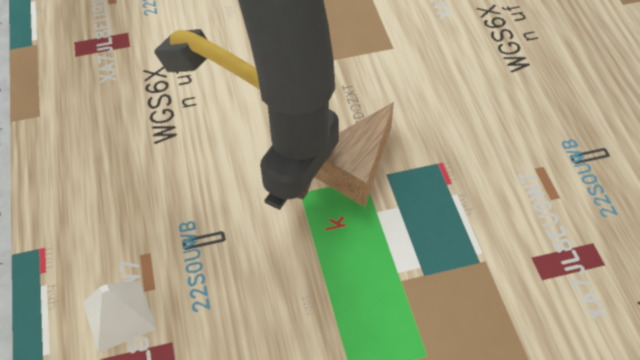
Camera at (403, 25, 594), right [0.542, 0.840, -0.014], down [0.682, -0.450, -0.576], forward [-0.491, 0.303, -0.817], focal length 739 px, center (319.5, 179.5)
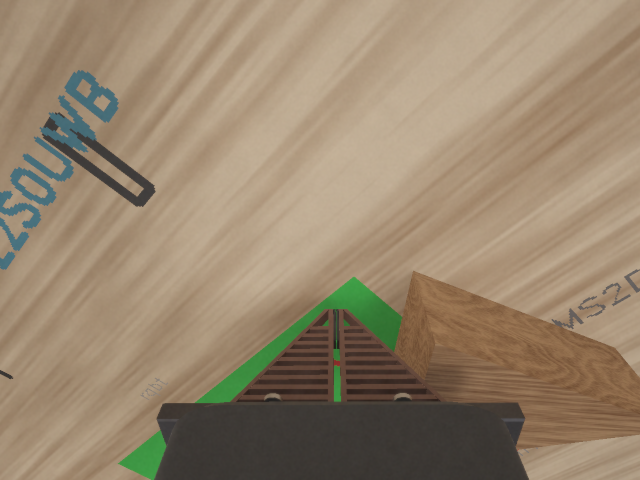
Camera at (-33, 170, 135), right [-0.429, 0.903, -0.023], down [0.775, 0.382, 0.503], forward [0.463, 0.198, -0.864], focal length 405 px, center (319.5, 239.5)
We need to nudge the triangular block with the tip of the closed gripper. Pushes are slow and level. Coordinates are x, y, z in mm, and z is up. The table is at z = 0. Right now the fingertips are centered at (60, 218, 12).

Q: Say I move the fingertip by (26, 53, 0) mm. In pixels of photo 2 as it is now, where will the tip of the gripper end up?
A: (416, 394)

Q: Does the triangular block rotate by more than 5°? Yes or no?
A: Yes
